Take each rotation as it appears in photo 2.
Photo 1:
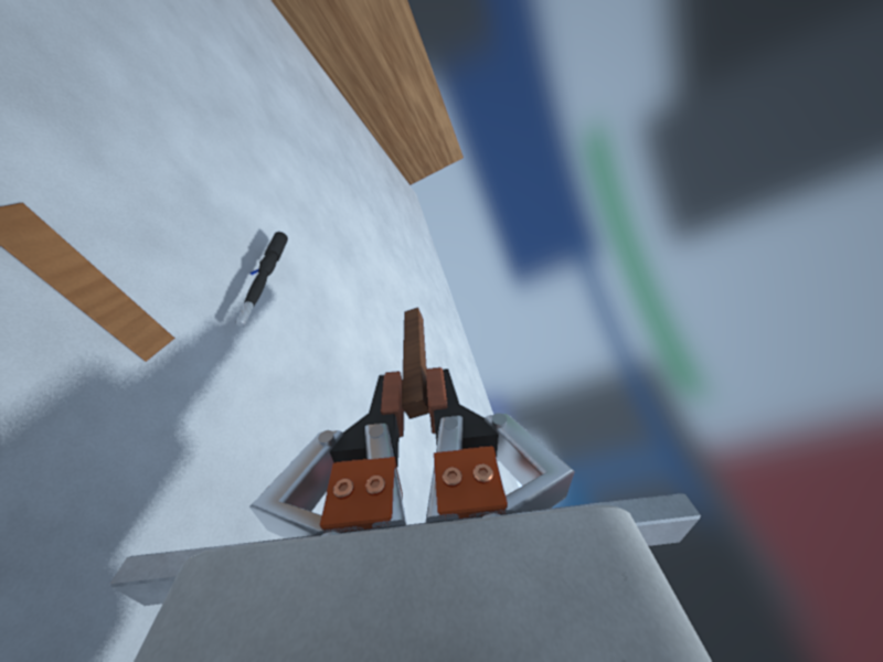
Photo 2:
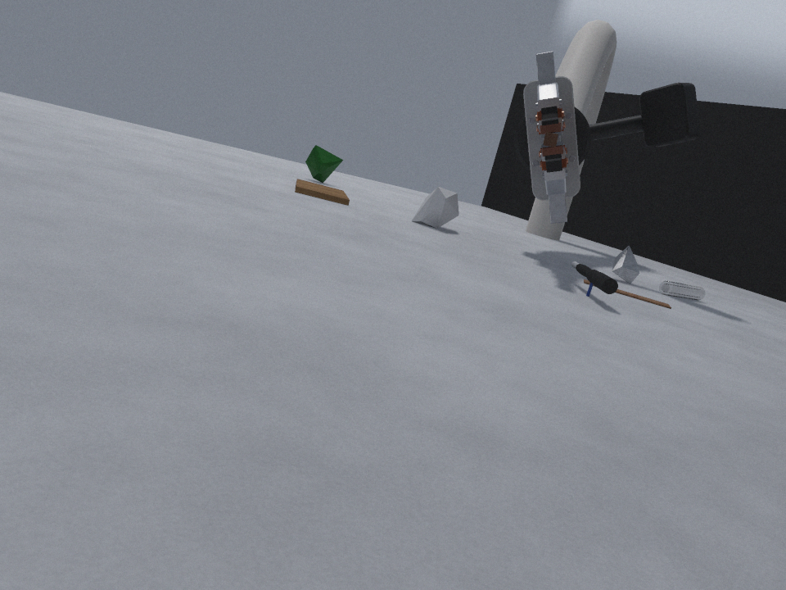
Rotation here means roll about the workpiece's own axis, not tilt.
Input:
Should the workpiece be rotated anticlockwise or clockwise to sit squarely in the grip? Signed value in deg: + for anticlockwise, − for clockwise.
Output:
16

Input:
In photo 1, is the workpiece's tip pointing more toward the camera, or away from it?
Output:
away
